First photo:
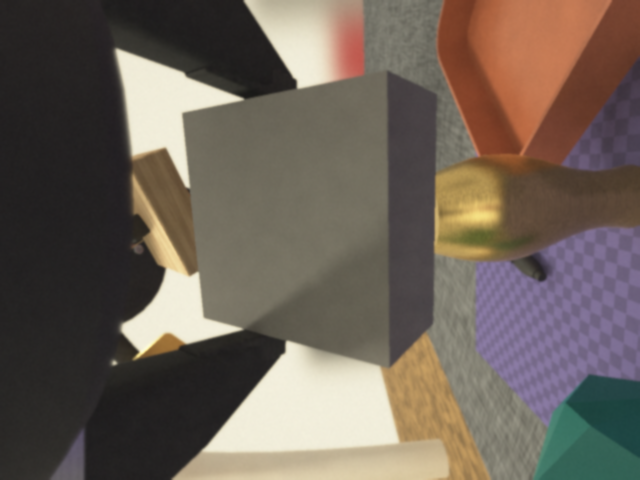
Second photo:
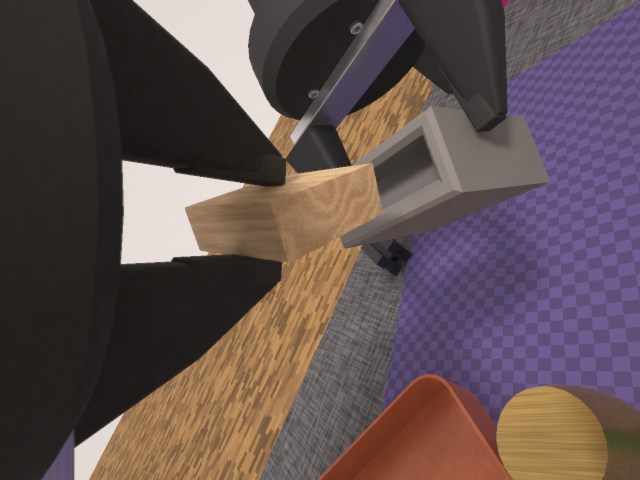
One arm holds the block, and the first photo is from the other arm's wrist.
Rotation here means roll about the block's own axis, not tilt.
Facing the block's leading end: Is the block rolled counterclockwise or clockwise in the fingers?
clockwise

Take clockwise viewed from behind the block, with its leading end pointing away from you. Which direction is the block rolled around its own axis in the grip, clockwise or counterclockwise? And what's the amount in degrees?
counterclockwise, 2 deg
